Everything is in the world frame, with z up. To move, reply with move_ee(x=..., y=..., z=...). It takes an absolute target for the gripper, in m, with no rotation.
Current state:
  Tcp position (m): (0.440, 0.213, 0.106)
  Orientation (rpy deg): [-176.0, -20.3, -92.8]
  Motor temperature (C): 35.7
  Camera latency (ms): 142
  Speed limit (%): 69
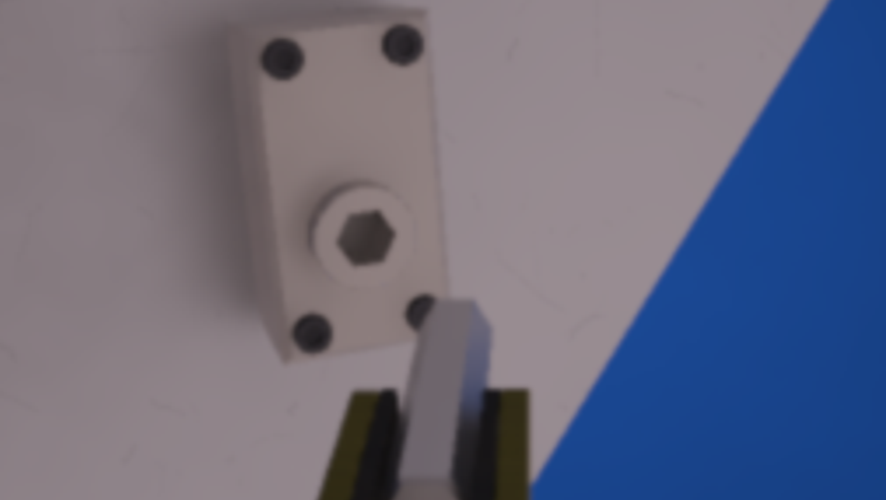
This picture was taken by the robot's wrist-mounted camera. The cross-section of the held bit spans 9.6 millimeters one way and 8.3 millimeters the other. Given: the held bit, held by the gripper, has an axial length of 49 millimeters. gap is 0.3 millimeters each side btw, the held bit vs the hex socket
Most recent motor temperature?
35.7 C
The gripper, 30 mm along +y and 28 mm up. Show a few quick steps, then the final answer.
Now at (0.440, 0.213, 0.106)
Move by (0.000, 0.030, 0.028)
x: 0.440 + 0.000 = 0.440
y: 0.213 + 0.030 = 0.243
z: 0.106 + 0.028 = 0.134
Final answer: move_ee(x=0.440, y=0.243, z=0.134)
